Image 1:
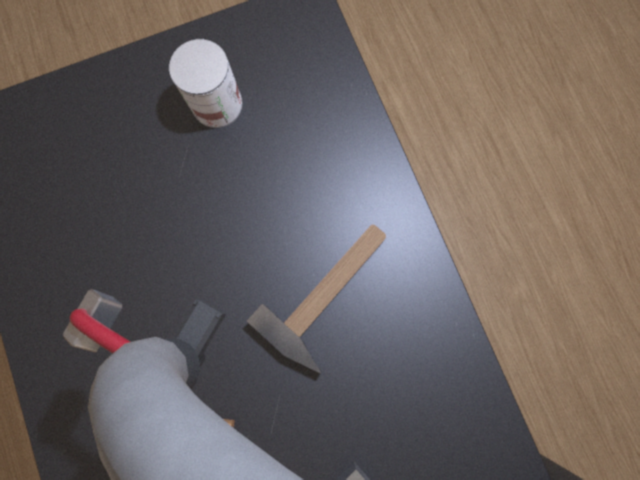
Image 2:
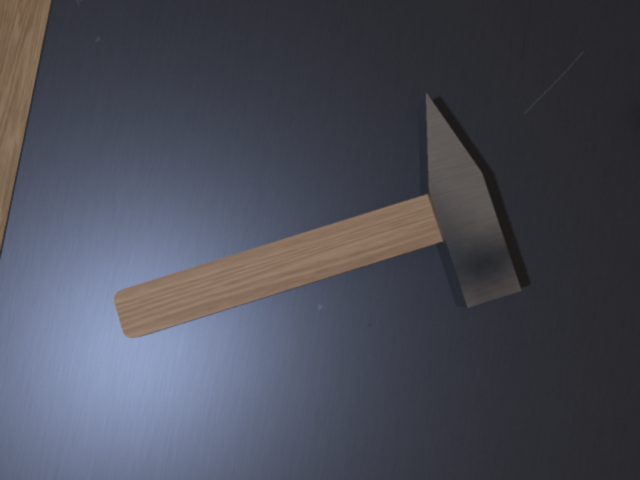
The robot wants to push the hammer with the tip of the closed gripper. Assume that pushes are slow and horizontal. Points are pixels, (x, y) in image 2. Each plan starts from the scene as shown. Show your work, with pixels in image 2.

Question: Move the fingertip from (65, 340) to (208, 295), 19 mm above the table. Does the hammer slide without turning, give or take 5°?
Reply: Center of mass: (444, 222)
The line of the push goes through the center of mass.
That leaves almost no lever to turn it.
Answer: Yes

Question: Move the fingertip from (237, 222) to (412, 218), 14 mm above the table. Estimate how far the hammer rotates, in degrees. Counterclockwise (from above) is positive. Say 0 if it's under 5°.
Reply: Center of mass: (444, 222)
Looking along the push, its line passes 2 mm left of the center of mass.
The fingertip meets that side 74° from head-on, so it slides along it, and the force ends up right of the center of mass.
That turns it counterclockwise.
Answer: 17

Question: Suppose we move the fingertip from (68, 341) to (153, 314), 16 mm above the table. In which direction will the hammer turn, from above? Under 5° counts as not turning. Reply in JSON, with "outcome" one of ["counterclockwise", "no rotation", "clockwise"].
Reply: Center of mass: (444, 222)
Looking along the push, its line passes 1 mm right of the center of mass.
That leaves almost no lever to turn it.
Answer: {"outcome": "no rotation"}

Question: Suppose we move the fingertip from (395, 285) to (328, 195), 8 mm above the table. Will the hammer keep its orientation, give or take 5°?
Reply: Center of mass: (444, 222)
Looking along the push, its line passes 42 mm left of the center of mass.
Pushing on the left turns it clockwise.
Answer: No.

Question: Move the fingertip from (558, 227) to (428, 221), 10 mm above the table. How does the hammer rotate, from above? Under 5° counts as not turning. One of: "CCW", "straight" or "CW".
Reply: Center of mass: (444, 222)
Looking along the push, its line passes 1 mm right of the center of mass.
That leaves almost no lever to turn it.
Answer: straight
